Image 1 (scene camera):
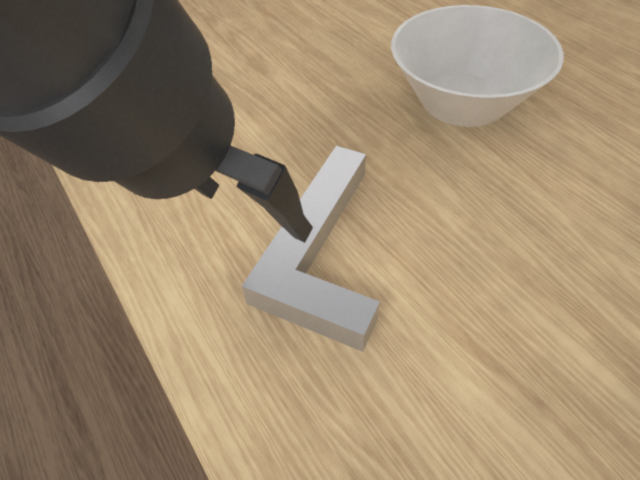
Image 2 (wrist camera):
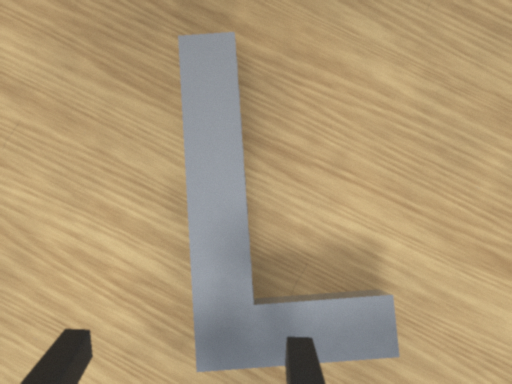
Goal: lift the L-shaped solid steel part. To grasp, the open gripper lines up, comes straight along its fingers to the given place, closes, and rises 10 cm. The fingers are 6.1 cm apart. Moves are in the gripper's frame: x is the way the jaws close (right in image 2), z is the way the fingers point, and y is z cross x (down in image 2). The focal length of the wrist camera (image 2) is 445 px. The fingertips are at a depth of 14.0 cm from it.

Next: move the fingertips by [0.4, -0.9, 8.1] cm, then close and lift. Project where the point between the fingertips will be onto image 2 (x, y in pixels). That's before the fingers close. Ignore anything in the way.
[224, 222]

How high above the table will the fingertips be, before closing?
0.8 cm

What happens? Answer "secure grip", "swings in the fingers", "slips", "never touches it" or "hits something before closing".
secure grip
